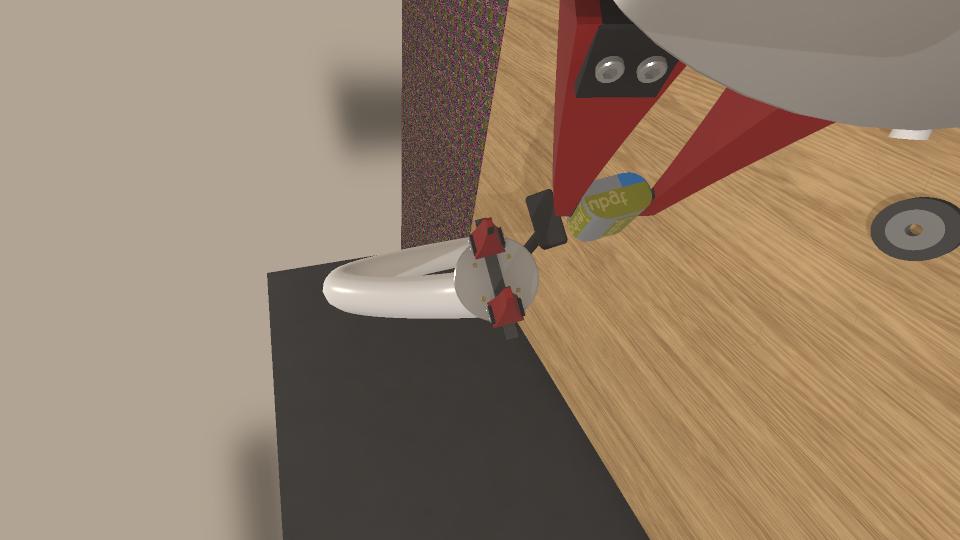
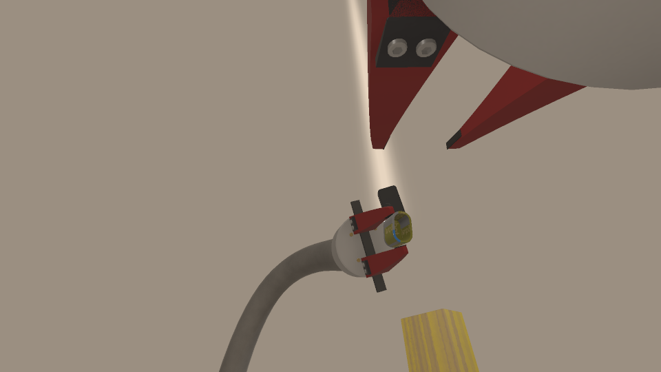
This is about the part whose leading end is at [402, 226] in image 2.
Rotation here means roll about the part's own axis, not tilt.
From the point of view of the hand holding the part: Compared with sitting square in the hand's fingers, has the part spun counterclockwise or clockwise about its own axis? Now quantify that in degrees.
counterclockwise, 17 degrees

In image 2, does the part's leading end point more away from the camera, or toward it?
toward

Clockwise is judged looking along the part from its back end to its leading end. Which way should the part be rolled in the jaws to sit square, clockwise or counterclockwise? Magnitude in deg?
clockwise, 17 degrees

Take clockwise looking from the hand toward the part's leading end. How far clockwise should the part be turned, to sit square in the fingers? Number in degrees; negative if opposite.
17

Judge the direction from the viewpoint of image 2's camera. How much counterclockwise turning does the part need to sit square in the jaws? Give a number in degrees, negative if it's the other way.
17
